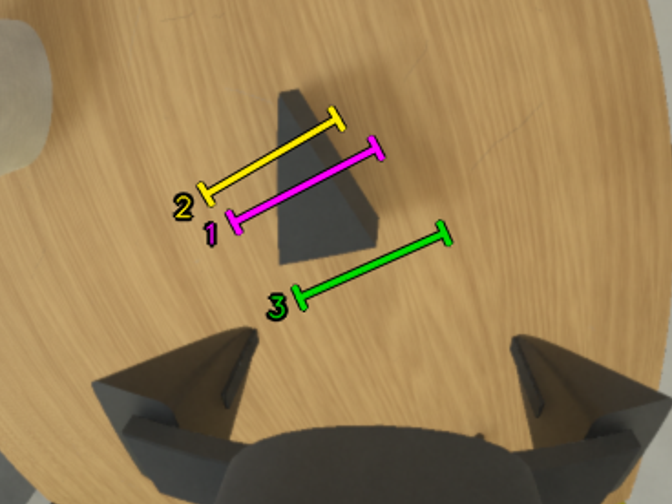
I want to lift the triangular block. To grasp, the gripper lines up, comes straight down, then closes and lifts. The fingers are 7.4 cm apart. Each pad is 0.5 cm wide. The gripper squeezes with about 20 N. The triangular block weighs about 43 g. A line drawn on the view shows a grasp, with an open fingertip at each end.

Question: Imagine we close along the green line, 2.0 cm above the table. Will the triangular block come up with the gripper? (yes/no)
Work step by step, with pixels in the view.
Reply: Open fingertips: (299, 297) and (444, 233)
Way in: clear.
Between the pads: nothing. They close 1.0 cm to the side of it.
Answer: no
